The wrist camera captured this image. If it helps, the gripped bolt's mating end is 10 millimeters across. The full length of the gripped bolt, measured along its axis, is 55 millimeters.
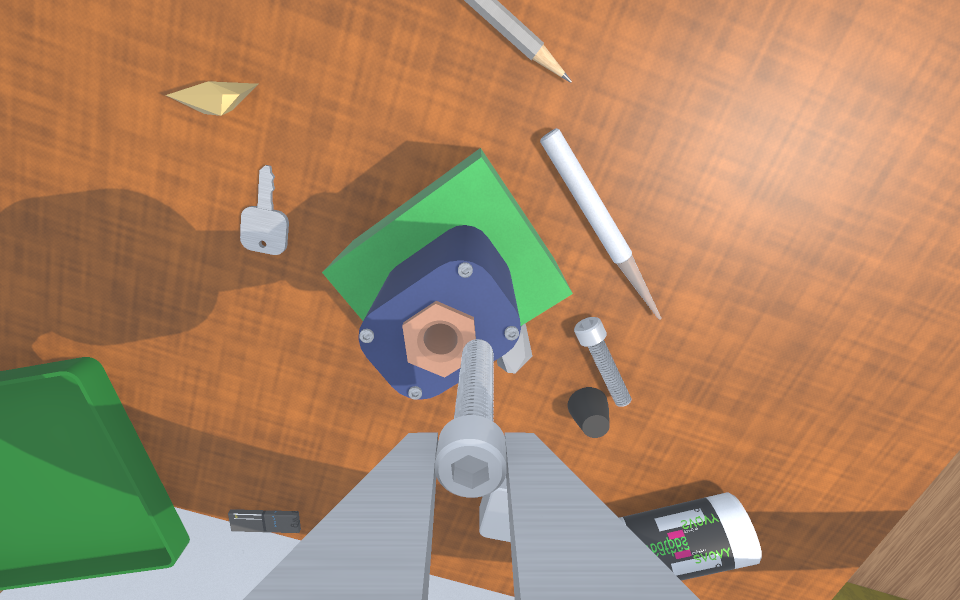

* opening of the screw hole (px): (440,341)
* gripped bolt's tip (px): (477,352)
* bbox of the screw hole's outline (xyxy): [422, 326, 457, 357]
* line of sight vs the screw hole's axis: 26 degrees
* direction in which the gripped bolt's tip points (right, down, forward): [0.04, -0.35, 0.94]
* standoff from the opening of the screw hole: 5 mm
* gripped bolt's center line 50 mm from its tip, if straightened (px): (478,455)
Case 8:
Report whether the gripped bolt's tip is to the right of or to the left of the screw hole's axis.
right
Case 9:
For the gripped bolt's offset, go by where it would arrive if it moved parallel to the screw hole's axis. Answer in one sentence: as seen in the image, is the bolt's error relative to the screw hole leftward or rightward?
Its error is rightward.
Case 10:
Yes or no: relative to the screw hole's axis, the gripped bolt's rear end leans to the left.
yes
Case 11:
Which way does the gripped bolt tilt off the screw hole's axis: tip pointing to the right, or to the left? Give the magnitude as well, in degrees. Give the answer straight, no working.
right, 2 degrees
